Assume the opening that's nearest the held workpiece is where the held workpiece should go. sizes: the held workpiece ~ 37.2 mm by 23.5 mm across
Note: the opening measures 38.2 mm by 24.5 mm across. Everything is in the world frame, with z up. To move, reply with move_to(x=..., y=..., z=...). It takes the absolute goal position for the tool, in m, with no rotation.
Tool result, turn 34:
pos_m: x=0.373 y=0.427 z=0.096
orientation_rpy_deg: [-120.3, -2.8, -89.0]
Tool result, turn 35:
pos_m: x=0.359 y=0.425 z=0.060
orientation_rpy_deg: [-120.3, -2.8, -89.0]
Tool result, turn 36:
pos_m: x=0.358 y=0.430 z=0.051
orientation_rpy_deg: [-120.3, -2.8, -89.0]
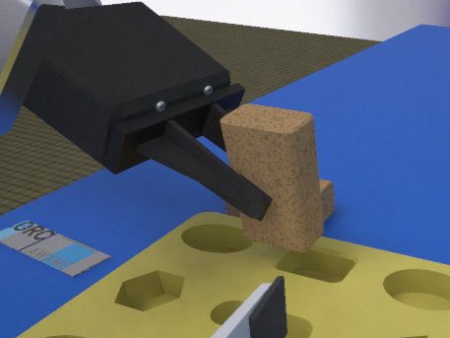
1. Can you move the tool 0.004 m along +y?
move_to(x=0.358, y=0.434, z=0.051)
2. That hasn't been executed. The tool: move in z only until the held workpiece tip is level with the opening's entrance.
move_to(x=0.358, y=0.430, z=0.038)
